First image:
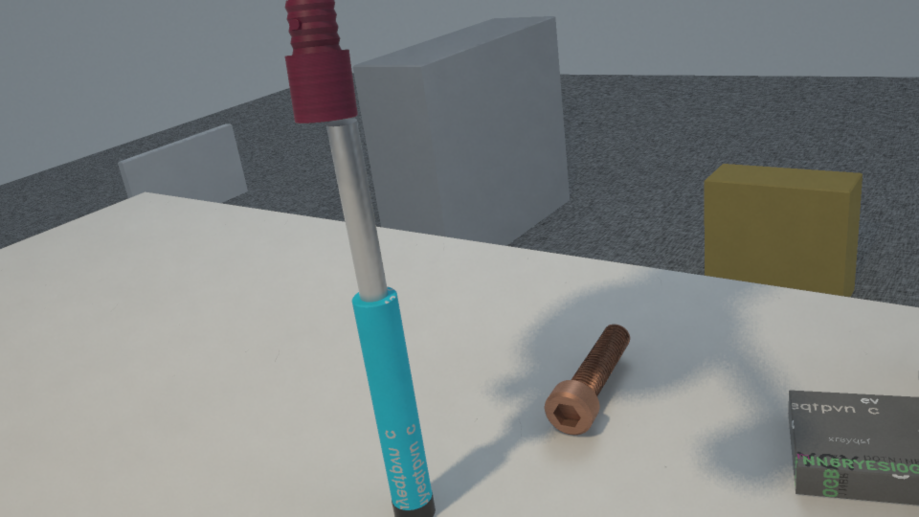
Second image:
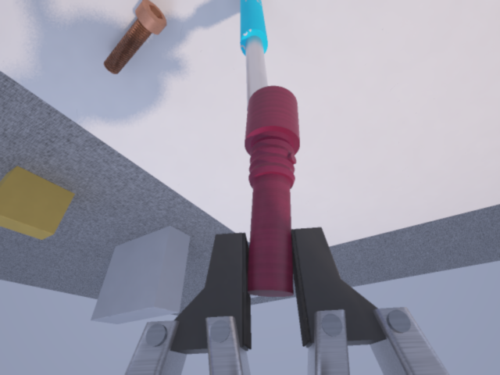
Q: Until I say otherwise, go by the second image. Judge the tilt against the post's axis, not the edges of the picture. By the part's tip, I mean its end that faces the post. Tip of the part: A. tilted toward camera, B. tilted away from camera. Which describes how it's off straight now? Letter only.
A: A
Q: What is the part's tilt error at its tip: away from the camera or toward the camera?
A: The tip is off by 6.4° toward the camera.
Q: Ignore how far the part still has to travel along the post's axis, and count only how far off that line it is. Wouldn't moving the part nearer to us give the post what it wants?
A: No
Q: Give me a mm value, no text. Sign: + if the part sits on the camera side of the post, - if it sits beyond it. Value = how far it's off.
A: 2.5
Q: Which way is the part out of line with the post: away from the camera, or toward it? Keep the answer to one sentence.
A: It is out of line toward the camera.
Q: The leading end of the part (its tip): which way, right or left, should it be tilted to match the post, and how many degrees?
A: Left, 5.5°
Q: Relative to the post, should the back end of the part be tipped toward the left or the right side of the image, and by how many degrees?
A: Toward the right side, 5.5 degrees
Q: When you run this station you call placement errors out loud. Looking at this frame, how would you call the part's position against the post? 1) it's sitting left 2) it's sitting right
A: 2
